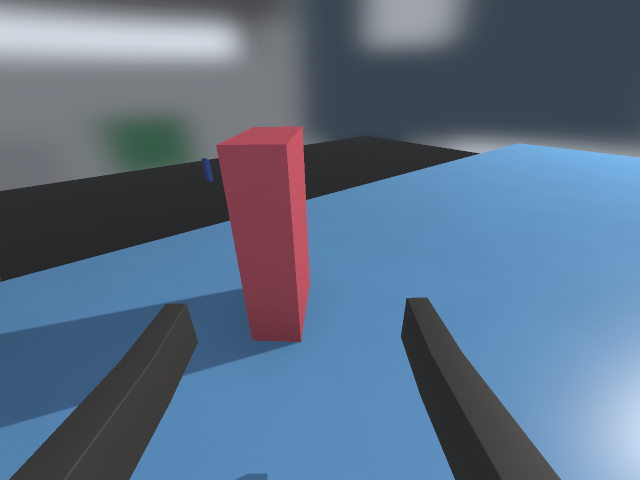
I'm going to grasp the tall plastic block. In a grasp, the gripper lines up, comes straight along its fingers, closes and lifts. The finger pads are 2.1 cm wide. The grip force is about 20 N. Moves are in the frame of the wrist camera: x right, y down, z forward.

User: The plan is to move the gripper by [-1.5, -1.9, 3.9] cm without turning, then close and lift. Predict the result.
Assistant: The fingers miss it, and close on air.
